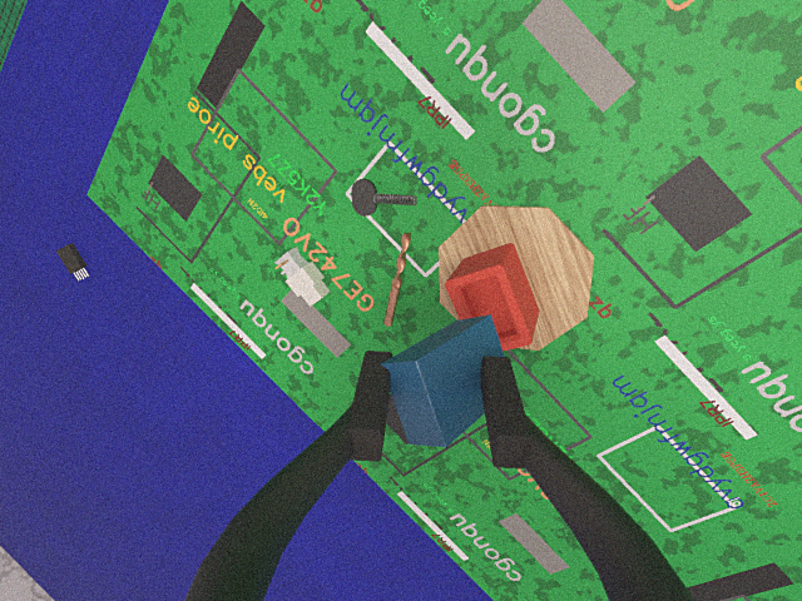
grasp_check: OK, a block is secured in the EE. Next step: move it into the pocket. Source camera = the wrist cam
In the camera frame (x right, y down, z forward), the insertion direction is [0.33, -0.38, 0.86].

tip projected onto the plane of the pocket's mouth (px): [503, 308]
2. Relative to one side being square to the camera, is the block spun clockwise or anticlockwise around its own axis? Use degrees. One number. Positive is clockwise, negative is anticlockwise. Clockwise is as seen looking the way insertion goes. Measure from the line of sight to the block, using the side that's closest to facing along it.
23.3
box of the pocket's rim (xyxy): [459, 279, 516, 344]
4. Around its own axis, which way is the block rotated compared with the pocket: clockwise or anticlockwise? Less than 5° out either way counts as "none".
none
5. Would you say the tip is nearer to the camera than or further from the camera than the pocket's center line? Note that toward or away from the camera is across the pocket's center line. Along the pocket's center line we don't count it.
nearer
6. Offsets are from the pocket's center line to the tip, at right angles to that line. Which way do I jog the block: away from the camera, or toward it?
away
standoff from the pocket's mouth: 45.4 mm
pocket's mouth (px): [487, 313]
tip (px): [485, 352]
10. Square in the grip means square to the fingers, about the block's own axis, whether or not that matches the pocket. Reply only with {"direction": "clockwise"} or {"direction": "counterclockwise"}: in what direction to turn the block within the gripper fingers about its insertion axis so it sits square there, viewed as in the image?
{"direction": "clockwise"}
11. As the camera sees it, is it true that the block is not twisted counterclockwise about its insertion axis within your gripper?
No
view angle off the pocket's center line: 27.1°
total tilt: 20.6°
